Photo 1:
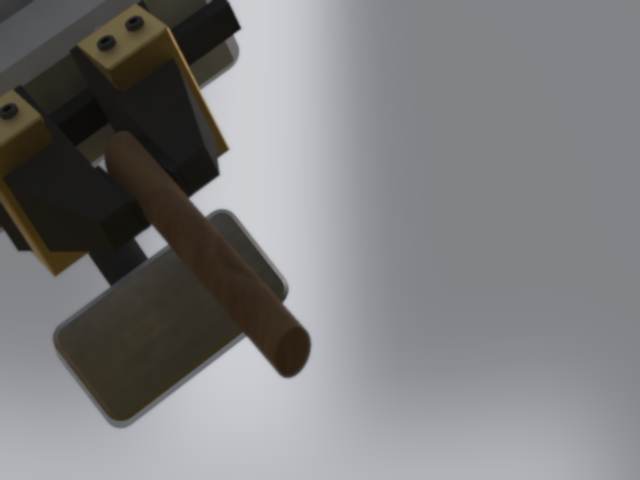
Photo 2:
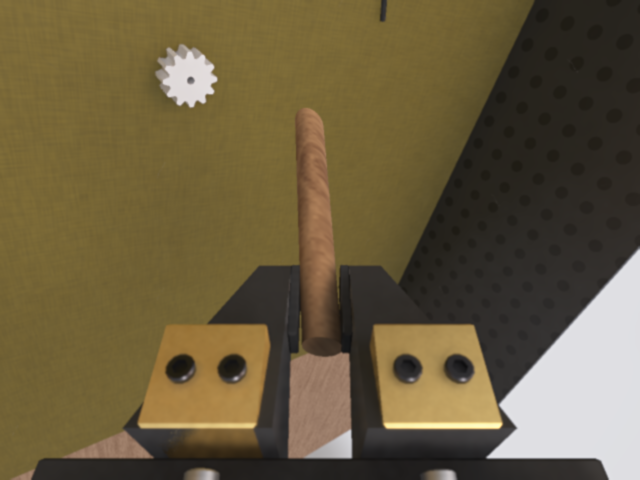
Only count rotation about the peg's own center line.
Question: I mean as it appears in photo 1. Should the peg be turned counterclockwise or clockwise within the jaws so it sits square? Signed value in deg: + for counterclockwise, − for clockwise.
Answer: 17
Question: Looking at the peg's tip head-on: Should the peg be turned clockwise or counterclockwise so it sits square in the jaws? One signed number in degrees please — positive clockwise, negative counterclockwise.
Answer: -17
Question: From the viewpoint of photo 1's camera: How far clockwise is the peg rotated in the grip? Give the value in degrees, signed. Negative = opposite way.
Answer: 17
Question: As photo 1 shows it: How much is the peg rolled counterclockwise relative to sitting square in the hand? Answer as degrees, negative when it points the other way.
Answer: -17
